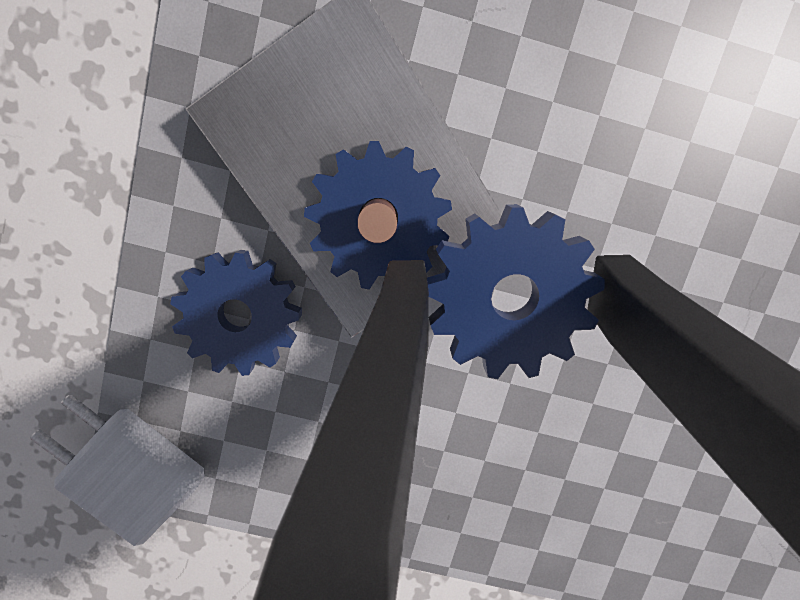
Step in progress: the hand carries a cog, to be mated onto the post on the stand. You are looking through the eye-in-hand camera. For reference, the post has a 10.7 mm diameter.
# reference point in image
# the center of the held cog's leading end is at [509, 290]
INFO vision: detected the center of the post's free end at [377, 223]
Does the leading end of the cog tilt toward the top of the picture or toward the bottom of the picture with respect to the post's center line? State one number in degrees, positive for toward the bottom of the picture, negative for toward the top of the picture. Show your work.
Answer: Leading end at [509, 290]
10 mm back along its center line: [517, 300]
If it were straight, that would be at [518, 298]
The difference has a component of 1.7 px toward the bottom of the picture
At about 3.95 px/mm, that's 1.7 / 3.95 = 0.4 mm
Its tail end leans asin(0.4 / 10) = 2° that way, so its leading end points toward the top of the picture
Final answer: -2
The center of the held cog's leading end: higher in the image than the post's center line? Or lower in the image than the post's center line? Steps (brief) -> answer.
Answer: Leading end at [509, 290], post at [377, 223]
Gap along the axis ≈ 9.5 mm
Pushed straight on, it lands at [502, 282]
Its miss has a component of 60.2 px toward the bottom of the picture
Scale that way ≈ 3.58 px/mm
Offset = 60.2 / 3.58 = 16.8 mm
Final answer: lower
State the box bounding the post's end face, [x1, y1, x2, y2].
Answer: [357, 203, 396, 242]
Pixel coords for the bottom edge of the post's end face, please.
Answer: [377, 242]
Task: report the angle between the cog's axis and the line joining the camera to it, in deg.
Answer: 19°
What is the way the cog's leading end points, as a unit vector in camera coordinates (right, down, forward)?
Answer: [-0.02, -0.27, 0.96]
